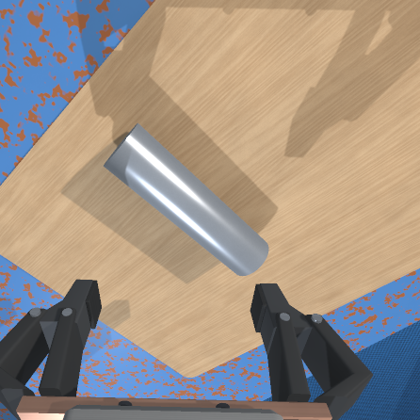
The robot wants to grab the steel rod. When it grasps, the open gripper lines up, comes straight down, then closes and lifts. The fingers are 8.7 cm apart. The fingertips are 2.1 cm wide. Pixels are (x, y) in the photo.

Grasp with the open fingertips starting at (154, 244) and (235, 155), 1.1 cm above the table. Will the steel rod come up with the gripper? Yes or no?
Yes
